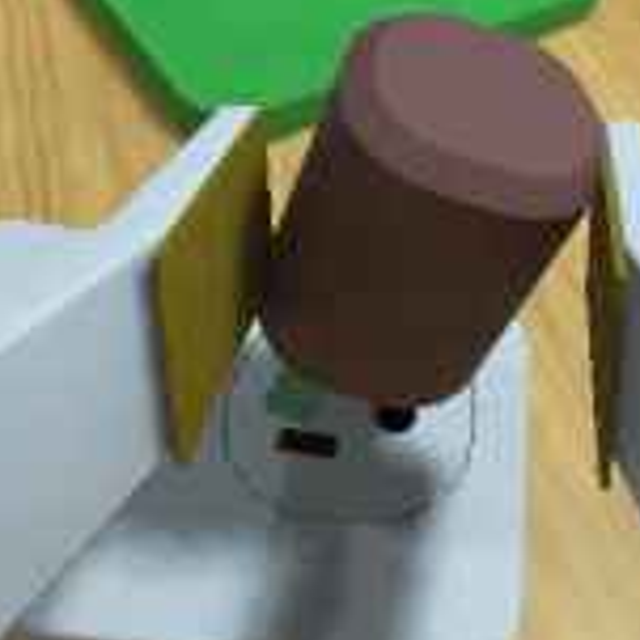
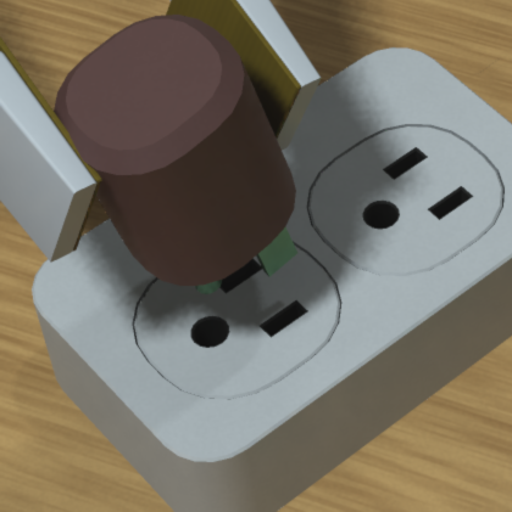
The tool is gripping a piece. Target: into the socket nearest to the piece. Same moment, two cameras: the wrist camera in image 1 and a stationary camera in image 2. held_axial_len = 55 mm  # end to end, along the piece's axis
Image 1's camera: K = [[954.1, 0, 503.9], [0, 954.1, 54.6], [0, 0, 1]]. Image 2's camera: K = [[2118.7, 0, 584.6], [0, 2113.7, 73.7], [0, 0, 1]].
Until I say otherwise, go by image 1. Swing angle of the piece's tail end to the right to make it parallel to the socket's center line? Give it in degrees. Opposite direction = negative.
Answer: -11
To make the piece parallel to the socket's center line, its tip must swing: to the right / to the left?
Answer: Right
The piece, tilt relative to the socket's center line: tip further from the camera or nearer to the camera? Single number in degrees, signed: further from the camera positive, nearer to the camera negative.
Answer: 0
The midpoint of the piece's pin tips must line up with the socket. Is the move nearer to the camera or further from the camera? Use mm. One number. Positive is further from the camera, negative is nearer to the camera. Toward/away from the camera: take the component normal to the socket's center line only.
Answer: 2.6
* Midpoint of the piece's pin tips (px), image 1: (335, 380)
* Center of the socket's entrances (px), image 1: (353, 405)
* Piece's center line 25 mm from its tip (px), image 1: (394, 267)
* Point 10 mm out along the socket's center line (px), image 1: (360, 365)
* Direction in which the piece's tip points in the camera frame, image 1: [-0.38, 0.72, 0.58]
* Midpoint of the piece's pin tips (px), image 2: (235, 260)
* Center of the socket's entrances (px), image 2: (237, 312)
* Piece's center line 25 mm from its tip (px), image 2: (196, 185)
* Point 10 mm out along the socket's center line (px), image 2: (231, 278)
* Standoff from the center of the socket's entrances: 9.7 mm
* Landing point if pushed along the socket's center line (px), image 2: (241, 294)
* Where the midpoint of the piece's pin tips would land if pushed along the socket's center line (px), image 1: (329, 419)
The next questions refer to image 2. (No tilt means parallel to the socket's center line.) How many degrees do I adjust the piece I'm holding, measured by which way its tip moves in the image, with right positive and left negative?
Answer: -9°
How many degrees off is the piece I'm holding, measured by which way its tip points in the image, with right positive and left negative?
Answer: 9°
